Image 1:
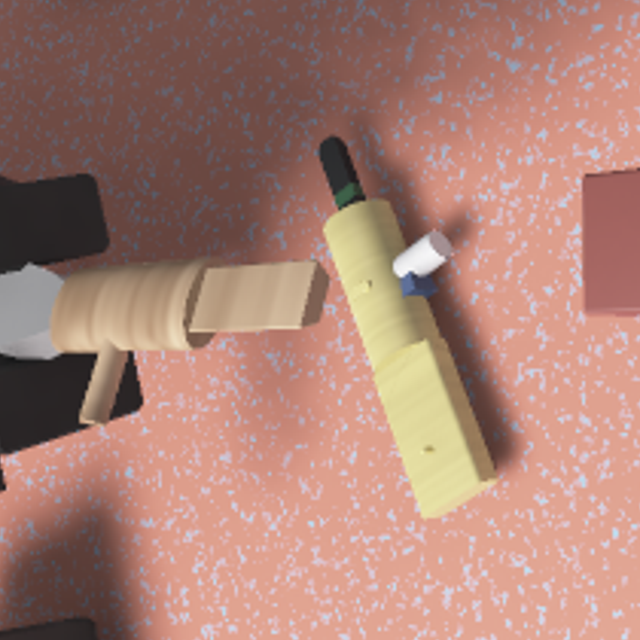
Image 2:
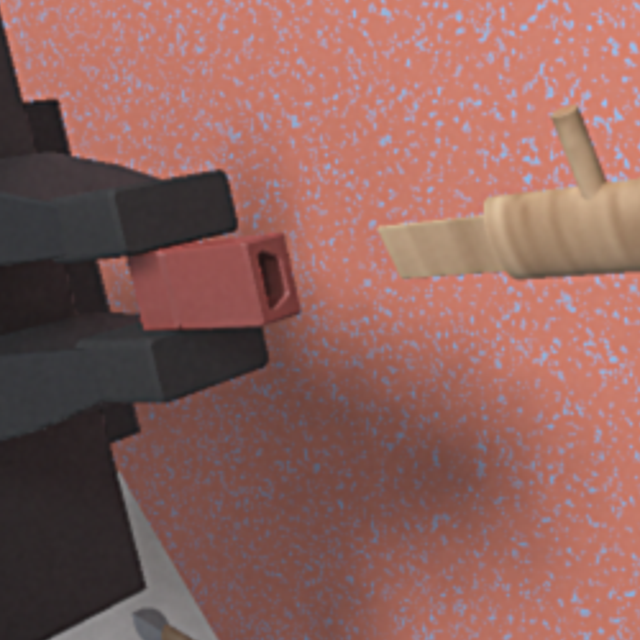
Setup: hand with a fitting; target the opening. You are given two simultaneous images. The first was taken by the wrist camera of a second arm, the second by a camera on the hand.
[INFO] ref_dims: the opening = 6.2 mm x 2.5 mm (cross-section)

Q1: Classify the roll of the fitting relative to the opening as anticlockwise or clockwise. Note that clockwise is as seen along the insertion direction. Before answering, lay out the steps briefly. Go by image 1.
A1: Across its leading end, its midline runs from (308, 330) to (325, 263)
Matched to the opening, that would run from (316, 332) to (317, 261)
So it's rolled about 17° anticlockwise
Final answer: anticlockwise
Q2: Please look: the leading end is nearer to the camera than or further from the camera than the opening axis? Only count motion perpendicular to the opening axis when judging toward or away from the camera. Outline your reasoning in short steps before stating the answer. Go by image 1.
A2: Image 1: leading end at (317, 296), opening at (604, 247)
Image 2: leading end at (395, 249), opening at (274, 278)
Let g be the gap along the axis, d the offset away from image 1's camera, and s the offset downward in image 1
s ≈ 2.3 mm
In image 1 it looks 22.3 mm out along the axis: 0.8 g - 0.6 d + 0.01 s = 22.3
In image 2 it looks 10.8 mm out along the axis: 0.59 g + 0.8 d - 0.07 s = 10.8
Solving: g = 24.5 mm, d = -4.4 mm
Final answer: nearer
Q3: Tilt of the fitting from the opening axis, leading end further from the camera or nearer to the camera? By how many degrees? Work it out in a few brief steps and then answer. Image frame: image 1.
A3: Leading end at (317, 296)
30 mm back along its center line: (95, 308)
If it were straight, that would be at (95, 308)
The difference has a component of 0.0 px nearer to the camera
At about 10.47 px/mm, that's 0.0 / 10.47 = 0.0 mm
Its tail end leans asin(0.0 / 30) = 0° that way
Final answer: 0°
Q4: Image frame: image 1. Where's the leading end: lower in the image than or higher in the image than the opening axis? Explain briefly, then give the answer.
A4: Leading end at (317, 296), opening at (604, 247)
Gap along the axis ≈ 24.5 mm
Pushed straight in, it lands at (565, 283)
Its miss has a component of 33.7 px toward the bottom of the picture
Scale that way ≈ 14.89 px/mm
Offset = 33.7 / 14.89 = 2.3 mm
Final answer: lower
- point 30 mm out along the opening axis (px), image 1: (314, 268)
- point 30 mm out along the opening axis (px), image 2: (474, 262)
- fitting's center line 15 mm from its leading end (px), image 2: (516, 237)
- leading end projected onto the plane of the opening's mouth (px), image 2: (235, 264)
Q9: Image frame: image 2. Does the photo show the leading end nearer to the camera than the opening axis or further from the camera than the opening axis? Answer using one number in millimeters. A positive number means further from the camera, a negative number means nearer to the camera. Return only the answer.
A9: -4.7
